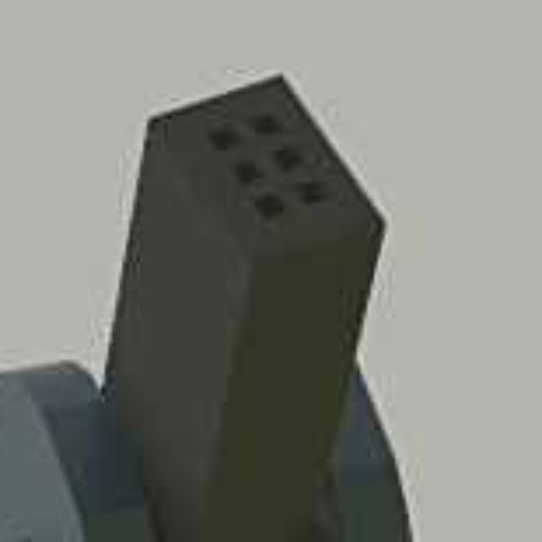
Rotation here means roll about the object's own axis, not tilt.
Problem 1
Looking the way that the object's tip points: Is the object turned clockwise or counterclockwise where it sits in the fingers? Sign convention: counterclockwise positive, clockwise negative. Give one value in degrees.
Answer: -10.9
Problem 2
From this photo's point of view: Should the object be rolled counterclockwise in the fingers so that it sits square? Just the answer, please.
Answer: no
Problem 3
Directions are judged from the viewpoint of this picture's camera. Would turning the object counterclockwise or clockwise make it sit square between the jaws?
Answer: clockwise
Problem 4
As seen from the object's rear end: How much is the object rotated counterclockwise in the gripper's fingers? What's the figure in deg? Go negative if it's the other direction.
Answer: -10.9
